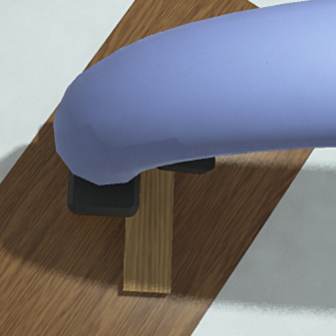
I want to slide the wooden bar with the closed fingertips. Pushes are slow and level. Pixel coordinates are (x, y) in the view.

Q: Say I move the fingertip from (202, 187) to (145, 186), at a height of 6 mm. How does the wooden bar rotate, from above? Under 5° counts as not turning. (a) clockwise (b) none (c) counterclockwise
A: c
